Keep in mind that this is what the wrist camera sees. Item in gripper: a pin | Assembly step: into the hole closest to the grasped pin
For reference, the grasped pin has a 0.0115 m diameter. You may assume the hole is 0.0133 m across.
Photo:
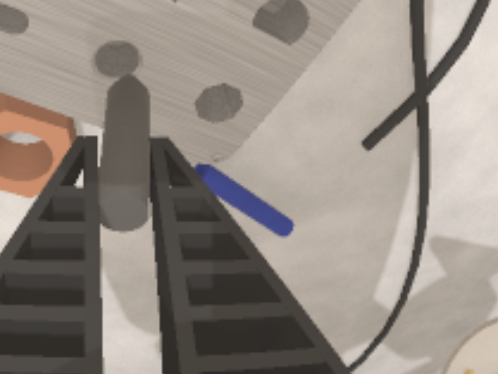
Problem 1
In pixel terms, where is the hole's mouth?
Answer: [117, 62]
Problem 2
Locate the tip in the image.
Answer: [128, 82]
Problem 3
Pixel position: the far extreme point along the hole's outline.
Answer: [119, 80]
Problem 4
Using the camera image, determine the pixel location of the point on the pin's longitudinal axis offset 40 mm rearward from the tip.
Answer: [123, 183]
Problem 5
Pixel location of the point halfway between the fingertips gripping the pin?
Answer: [122, 146]
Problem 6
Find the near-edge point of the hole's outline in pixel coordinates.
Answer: [115, 43]
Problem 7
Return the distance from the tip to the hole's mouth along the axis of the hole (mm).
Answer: 11 mm
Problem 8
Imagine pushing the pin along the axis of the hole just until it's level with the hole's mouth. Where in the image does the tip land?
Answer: [126, 59]
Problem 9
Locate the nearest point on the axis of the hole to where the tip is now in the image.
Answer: [119, 85]
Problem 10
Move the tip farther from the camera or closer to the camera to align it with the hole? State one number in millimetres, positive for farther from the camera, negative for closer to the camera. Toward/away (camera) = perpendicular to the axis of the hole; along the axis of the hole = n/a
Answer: 1
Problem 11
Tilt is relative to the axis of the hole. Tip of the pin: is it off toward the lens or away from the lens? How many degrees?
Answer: Away from the lens, 3°
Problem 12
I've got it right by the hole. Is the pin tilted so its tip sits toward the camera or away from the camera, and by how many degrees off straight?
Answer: Tip away from the camera, 3°
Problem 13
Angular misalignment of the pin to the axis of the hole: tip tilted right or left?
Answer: right
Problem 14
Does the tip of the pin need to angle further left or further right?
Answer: Further left
